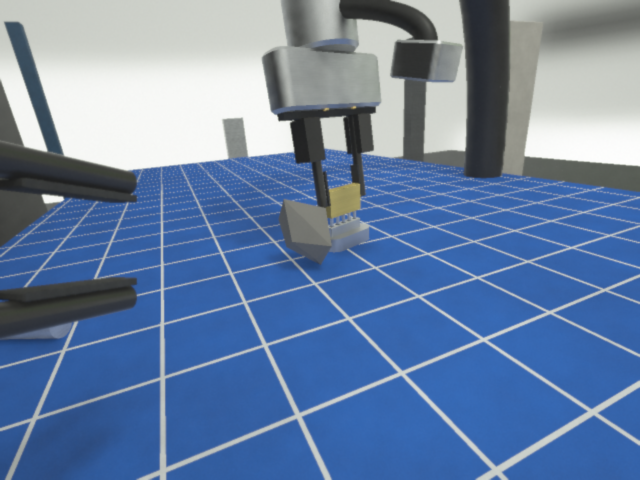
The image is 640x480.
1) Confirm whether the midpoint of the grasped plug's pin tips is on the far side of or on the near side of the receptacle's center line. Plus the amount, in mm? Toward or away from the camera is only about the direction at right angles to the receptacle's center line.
Unclear from this view: probably between 10.0 mm to the near side and 4.0 mm to the far side. A closer look or another angle would help.
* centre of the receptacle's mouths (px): (343, 222)
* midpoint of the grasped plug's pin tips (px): (343, 221)
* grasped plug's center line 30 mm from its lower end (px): (342, 192)
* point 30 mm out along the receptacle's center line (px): (342, 192)
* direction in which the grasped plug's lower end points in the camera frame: [0.07, 0.94, 0.35]
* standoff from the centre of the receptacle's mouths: 0.2 mm
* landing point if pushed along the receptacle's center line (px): (343, 222)
